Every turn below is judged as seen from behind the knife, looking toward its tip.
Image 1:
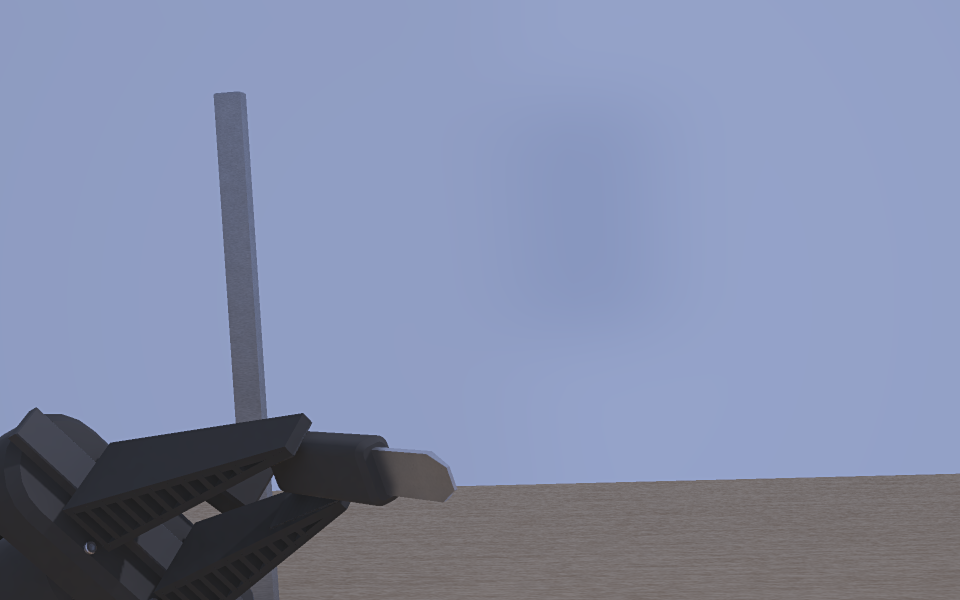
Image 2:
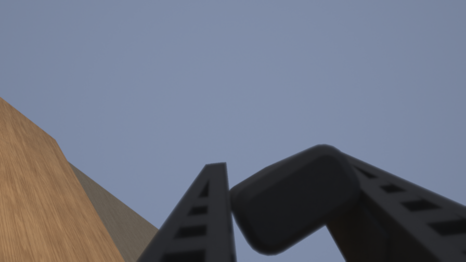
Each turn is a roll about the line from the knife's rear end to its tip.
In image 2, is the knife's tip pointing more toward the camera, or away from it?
Away

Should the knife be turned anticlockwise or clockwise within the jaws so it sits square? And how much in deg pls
24 degrees clockwise
